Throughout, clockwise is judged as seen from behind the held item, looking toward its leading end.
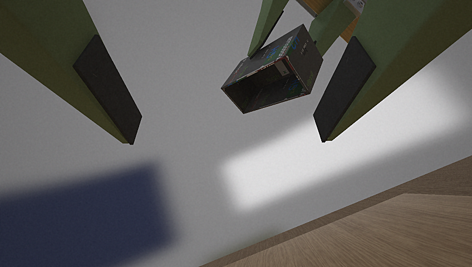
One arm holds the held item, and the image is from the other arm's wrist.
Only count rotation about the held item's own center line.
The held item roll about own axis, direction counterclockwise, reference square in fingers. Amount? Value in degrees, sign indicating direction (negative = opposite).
16
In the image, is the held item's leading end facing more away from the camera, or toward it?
toward
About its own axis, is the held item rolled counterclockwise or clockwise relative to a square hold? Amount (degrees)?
16° counterclockwise
